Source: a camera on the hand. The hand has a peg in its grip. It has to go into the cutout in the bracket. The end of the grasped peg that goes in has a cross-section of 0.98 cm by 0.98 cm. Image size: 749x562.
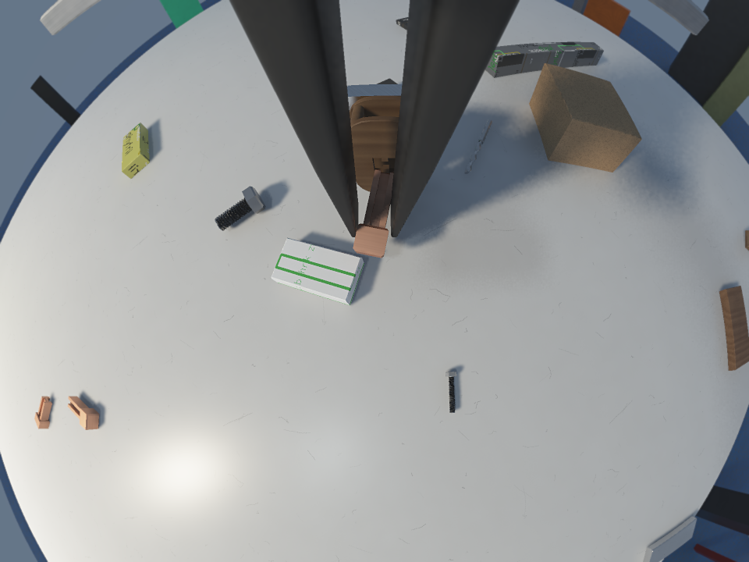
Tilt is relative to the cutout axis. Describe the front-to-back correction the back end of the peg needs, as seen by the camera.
Leaning toward the camera
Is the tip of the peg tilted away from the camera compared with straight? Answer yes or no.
no
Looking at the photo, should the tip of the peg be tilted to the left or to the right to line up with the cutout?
To the left.
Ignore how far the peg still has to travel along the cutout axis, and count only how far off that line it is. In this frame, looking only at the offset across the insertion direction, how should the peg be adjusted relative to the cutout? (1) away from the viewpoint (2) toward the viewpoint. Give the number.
2
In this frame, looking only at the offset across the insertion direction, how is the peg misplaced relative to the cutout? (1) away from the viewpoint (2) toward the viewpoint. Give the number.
1
